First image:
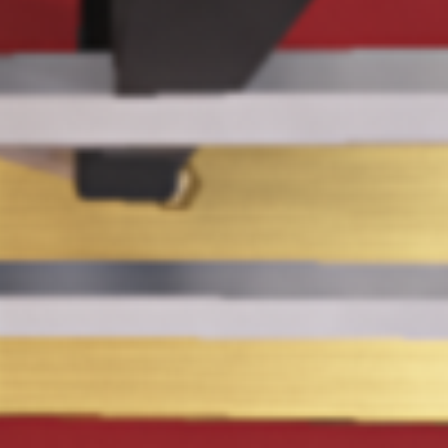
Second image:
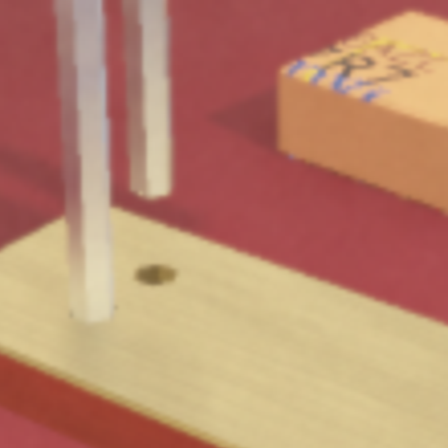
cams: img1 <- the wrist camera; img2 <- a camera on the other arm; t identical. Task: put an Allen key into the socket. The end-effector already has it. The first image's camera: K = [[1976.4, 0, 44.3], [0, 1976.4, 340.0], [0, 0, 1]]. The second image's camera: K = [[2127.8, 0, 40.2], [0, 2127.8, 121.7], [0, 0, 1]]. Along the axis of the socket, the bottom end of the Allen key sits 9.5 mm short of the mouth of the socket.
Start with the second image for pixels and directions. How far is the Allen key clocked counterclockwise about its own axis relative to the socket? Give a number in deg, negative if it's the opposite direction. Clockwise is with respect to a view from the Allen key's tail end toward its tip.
0
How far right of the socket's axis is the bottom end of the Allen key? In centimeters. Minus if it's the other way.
0.0
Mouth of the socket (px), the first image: [175, 185]
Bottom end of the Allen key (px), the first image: [162, 178]
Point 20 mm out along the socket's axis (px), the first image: [147, 170]
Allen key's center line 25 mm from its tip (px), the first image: [122, 161]
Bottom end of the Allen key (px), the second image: [152, 189]
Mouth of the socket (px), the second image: [155, 274]
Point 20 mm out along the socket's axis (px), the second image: [149, 89]
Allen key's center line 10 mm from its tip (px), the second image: [148, 95]
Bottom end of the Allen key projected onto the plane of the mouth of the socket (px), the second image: [154, 274]
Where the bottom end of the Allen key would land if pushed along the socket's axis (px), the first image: [174, 185]
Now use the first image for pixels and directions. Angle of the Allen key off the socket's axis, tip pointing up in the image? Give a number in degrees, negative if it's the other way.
1
